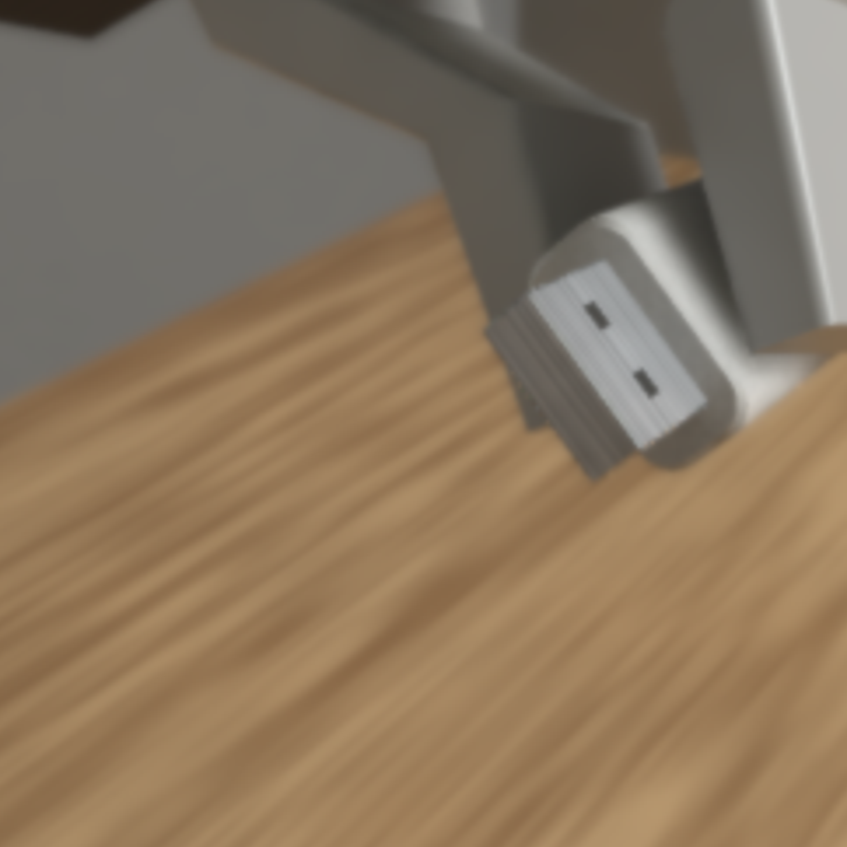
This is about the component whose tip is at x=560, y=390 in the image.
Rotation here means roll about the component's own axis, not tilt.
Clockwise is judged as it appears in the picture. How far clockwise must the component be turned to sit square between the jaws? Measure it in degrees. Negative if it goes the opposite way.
16

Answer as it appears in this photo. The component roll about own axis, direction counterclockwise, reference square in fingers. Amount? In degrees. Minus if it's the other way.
16

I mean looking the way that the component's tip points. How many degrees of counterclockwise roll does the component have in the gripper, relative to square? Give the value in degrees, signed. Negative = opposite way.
-16
